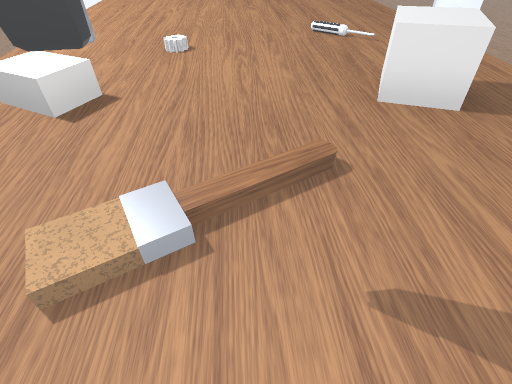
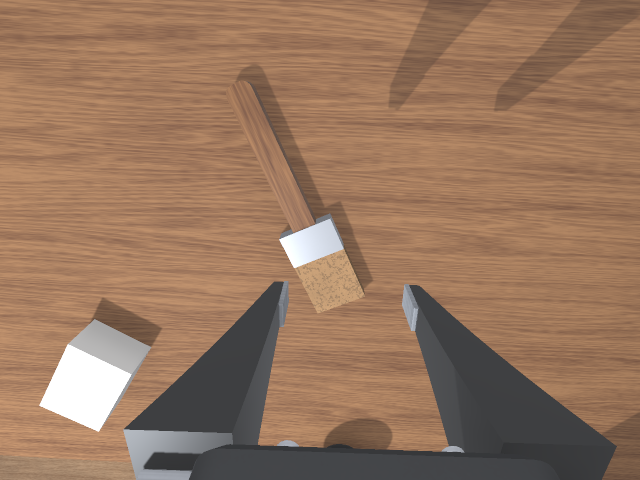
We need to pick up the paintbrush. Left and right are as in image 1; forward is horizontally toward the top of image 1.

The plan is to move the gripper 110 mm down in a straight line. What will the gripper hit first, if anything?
The paintbrush
